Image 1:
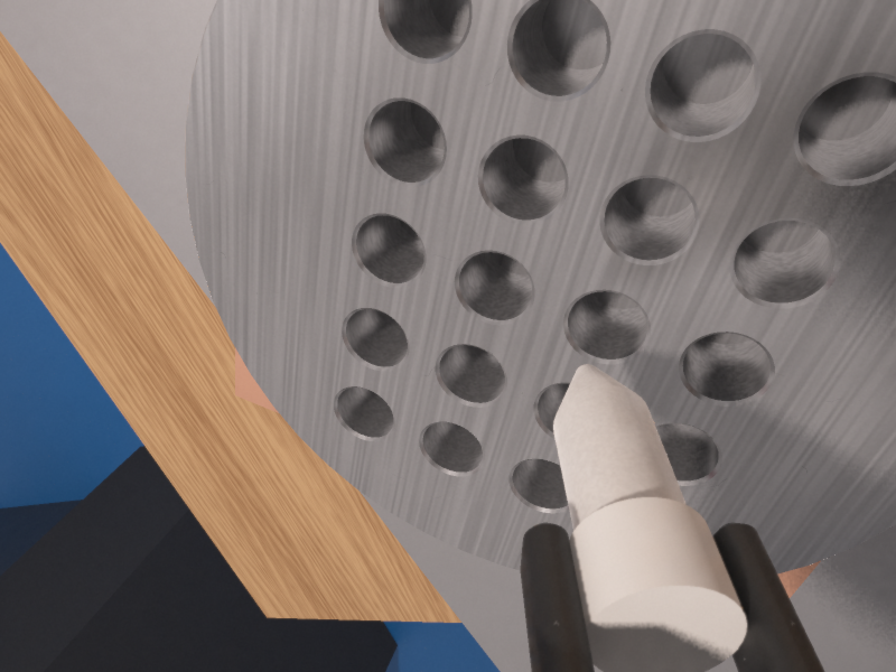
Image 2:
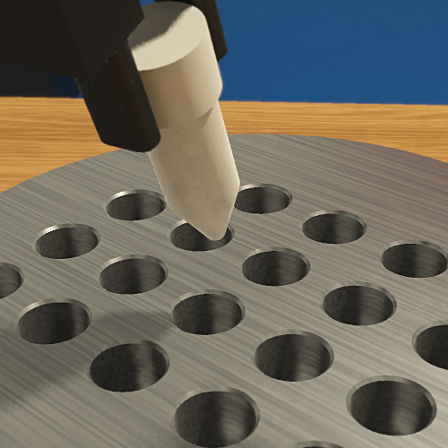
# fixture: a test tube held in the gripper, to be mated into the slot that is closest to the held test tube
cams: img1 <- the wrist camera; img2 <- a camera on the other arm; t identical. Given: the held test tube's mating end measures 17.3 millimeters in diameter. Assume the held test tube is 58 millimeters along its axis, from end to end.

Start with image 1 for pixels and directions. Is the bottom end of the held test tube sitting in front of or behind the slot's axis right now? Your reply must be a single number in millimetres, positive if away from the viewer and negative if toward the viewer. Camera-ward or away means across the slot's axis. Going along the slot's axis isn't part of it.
-3.2
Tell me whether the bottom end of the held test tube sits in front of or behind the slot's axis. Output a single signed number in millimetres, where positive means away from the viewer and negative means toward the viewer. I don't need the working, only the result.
-3.2
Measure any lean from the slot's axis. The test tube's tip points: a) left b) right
a
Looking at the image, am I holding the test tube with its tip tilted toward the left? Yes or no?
Yes
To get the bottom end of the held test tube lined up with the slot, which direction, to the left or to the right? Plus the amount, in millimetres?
right, 1.0 mm
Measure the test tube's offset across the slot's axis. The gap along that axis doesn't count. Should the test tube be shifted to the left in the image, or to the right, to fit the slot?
It should be shifted to the right.
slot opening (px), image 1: (606, 328)
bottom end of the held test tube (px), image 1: (586, 372)
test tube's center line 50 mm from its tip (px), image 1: (649, 587)
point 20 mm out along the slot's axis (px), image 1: (590, 377)
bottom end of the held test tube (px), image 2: (216, 233)
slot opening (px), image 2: (206, 311)
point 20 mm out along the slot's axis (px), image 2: (203, 243)
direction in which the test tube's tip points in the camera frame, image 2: [0.19, 0.63, 0.75]
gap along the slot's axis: 23.4 mm
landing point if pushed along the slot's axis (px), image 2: (219, 313)
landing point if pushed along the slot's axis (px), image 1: (605, 315)
